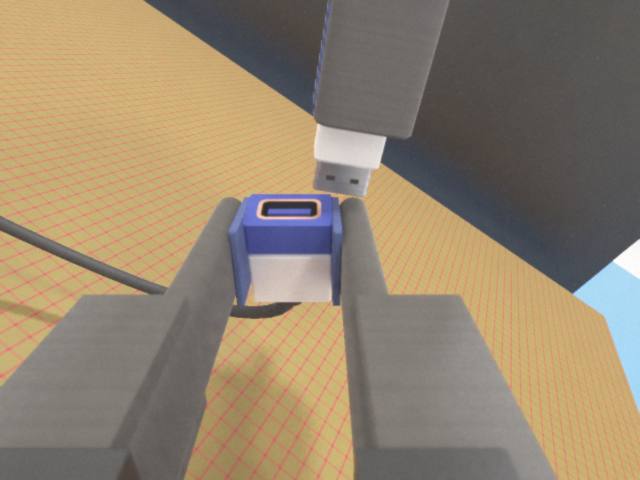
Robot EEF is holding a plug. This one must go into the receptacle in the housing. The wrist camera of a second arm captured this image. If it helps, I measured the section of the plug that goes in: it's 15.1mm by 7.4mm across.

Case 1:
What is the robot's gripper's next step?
Swing the plug's back end 10 degrees left and 8 degrees closer to the camera, pivoting on its tip. Shift the plug 1.41 cm left and 0.36 cm closer to the camera. Then push it straight in.
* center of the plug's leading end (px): (338, 188)
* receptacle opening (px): (289, 208)
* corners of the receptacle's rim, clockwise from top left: (263, 201), (317, 201), (317, 216), (259, 216)
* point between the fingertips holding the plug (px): (356, 117)
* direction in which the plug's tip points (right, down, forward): [-0.17, 0.86, 0.49]
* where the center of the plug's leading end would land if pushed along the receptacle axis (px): (338, 201)
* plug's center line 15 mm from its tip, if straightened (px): (340, 139)
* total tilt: 12 degrees
